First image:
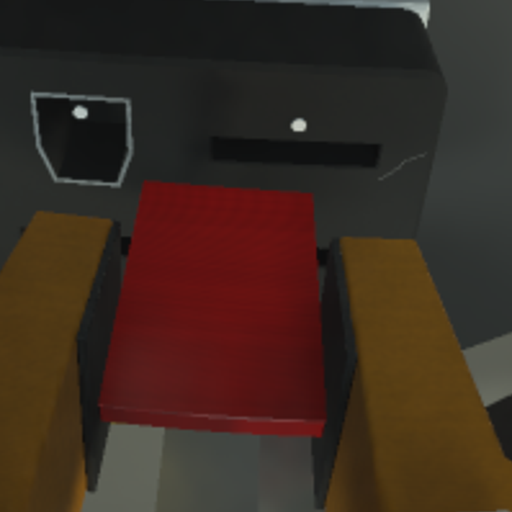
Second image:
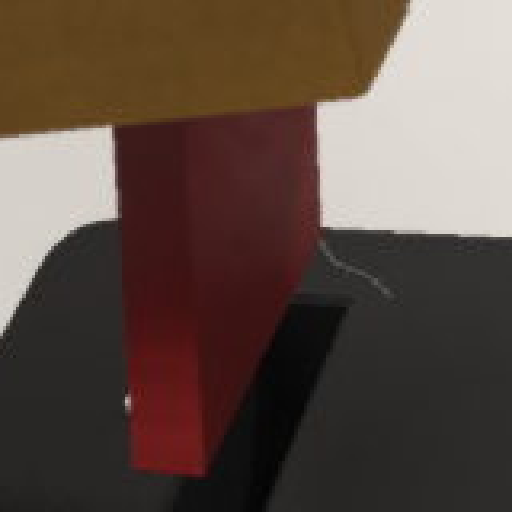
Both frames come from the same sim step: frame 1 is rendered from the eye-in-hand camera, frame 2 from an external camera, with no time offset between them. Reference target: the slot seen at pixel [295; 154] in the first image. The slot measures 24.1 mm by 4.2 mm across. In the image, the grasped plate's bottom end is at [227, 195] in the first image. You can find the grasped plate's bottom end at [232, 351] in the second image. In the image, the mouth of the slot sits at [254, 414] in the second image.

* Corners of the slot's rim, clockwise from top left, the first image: [212, 138], [380, 145], [376, 168], [212, 161]
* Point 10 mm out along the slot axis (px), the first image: [297, 198]
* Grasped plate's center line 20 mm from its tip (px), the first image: [220, 303]
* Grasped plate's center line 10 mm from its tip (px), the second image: [221, 146]
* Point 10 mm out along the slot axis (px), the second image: [244, 221]
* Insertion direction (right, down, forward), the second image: [0.05, 0.95, 0.31]
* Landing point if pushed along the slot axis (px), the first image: [230, 158]

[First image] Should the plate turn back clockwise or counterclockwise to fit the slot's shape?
counterclockwise

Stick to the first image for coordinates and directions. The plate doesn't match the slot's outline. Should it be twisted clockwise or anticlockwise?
anticlockwise

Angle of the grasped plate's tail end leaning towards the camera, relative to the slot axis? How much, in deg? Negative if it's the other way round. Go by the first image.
0

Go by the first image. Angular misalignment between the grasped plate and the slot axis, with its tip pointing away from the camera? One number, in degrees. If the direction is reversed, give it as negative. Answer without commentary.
0

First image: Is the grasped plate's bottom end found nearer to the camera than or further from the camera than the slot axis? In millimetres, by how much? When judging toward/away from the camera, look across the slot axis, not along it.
1.0 mm further

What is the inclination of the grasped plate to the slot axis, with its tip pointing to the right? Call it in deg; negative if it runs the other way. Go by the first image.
0

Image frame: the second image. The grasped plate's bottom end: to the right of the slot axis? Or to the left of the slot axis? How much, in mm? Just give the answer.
0.8 mm left

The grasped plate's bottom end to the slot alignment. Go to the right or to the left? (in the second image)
Right

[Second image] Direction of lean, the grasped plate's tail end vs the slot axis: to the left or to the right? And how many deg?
0°
